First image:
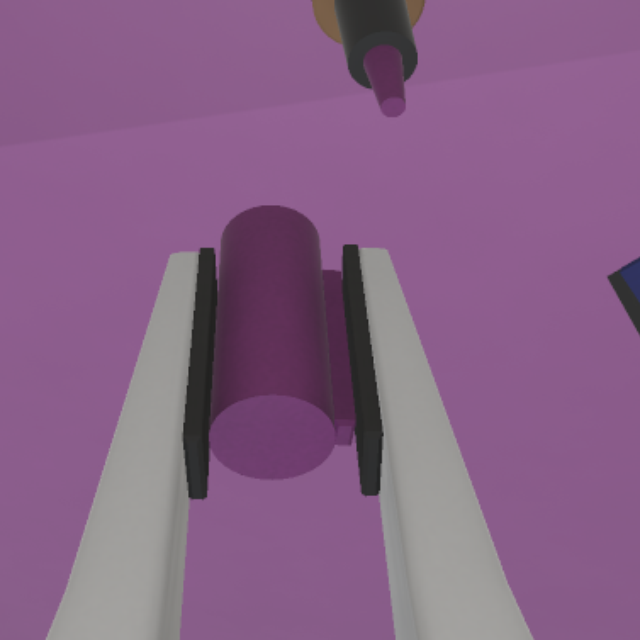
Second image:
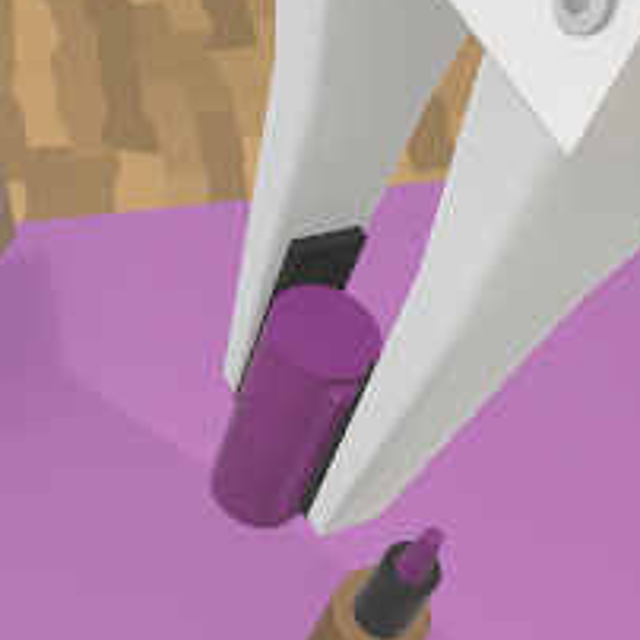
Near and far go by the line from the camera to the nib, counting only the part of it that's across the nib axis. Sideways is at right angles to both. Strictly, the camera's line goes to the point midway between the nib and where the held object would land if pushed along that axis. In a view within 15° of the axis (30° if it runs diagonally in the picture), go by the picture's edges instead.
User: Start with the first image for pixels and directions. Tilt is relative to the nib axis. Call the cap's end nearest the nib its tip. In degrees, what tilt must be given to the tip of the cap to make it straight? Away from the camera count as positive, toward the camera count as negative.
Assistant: -5°
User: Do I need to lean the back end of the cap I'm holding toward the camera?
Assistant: No.
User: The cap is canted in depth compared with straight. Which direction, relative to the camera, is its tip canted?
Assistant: Away from the camera
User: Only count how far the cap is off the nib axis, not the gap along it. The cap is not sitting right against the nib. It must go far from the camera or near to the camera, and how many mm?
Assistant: Near to the camera, by 20.1 mm.
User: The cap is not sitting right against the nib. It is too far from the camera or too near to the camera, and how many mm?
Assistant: Too far from the camera, by 20.1 mm.
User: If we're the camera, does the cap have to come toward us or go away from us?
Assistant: toward us
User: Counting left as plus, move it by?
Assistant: -18.9 mm
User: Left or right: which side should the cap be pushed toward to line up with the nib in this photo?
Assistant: right
